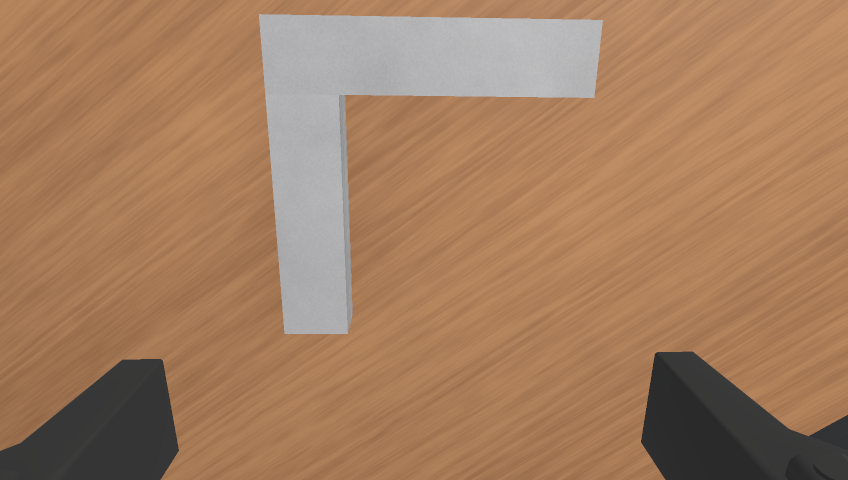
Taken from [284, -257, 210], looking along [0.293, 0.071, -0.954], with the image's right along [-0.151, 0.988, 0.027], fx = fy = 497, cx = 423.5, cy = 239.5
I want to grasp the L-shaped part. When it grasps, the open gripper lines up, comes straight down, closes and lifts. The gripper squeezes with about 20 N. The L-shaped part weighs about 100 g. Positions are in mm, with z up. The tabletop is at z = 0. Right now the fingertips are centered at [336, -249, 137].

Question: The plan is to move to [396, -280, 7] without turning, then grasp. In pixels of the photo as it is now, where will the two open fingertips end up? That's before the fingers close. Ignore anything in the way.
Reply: [231, 334] and [414, 332]

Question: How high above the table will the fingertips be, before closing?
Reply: 7 mm

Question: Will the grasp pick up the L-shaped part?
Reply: Yes.

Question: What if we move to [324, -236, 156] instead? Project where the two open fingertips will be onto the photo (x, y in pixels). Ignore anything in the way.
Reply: [204, 434] and [830, 423]

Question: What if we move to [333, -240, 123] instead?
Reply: [249, 357] and [662, 351]

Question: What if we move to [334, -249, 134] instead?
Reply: [177, 388] and [644, 381]
